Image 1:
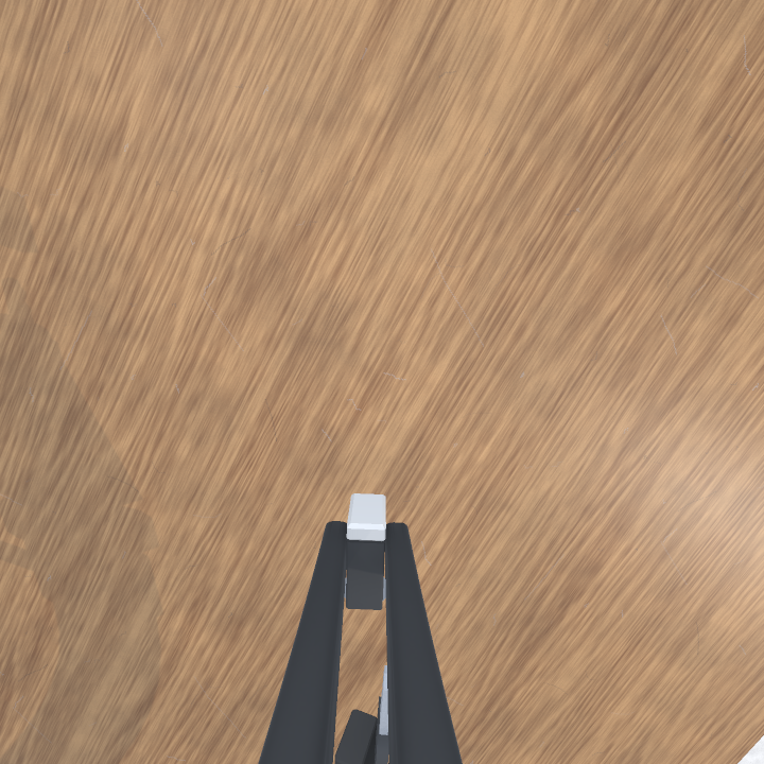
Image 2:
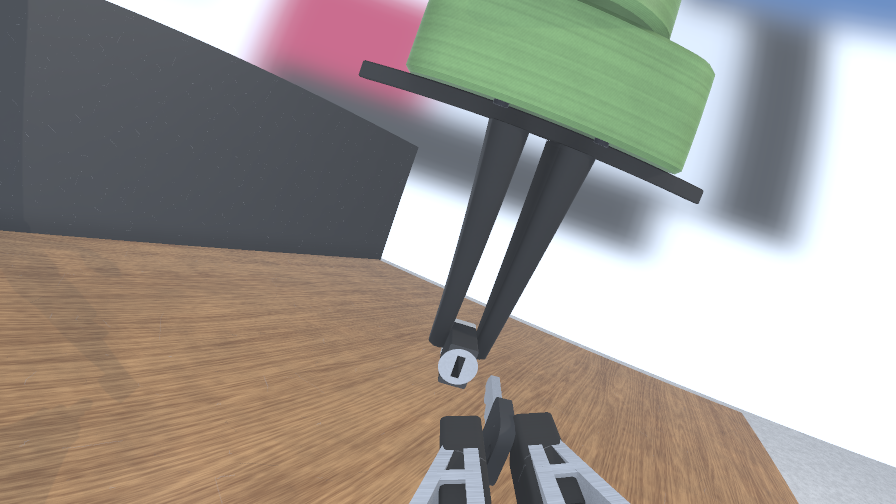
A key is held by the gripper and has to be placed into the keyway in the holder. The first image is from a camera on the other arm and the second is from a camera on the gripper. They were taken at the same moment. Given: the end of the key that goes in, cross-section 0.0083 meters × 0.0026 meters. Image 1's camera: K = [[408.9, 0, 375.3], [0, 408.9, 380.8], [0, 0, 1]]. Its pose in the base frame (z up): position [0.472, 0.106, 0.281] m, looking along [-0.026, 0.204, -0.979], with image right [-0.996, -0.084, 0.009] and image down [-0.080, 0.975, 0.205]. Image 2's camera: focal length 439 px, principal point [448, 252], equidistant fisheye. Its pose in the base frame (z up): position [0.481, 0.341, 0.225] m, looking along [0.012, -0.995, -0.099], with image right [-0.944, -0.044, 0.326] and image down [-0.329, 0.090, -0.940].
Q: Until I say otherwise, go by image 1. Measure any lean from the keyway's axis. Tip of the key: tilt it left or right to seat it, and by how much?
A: Left by 2°
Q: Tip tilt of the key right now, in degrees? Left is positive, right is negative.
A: -2°
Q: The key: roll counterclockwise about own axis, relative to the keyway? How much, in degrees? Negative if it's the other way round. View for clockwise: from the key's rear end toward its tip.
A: 2
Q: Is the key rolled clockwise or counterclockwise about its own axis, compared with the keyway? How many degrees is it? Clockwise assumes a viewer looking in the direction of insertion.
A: 2° counterclockwise
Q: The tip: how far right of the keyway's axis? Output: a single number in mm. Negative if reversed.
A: 8.1
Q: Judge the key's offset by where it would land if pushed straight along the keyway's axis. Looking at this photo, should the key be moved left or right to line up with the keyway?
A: It should be moved left.
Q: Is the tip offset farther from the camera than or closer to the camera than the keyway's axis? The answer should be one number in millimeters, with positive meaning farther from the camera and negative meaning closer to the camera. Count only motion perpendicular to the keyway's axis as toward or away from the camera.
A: -8.1
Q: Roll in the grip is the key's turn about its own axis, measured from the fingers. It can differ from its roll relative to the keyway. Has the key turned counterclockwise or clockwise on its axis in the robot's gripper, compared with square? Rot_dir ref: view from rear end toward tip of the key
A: Clockwise
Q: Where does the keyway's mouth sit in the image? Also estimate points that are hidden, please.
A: [365, 587]
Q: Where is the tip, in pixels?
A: [388, 669]
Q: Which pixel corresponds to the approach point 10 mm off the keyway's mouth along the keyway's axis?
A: [364, 613]
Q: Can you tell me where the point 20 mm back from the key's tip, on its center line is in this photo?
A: [384, 716]
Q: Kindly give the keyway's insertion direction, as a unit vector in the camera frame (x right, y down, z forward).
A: [0.03, -0.95, -0.30]
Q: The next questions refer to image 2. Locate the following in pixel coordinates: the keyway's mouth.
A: [457, 367]
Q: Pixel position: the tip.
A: [490, 383]
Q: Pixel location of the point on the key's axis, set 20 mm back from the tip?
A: [493, 418]
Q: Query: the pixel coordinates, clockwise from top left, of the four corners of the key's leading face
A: [487, 378], [496, 380], [493, 387], [485, 385]
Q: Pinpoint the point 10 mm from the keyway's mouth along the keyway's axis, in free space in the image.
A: [457, 380]
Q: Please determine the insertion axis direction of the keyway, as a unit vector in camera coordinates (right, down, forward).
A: [0.02, -0.20, 0.98]
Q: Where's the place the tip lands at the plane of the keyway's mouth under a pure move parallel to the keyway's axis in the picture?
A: [486, 353]
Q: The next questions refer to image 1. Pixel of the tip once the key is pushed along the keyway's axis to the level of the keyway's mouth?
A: [392, 611]
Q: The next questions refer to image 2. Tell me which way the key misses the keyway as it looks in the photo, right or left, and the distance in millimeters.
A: Right, 10.4 millimeters
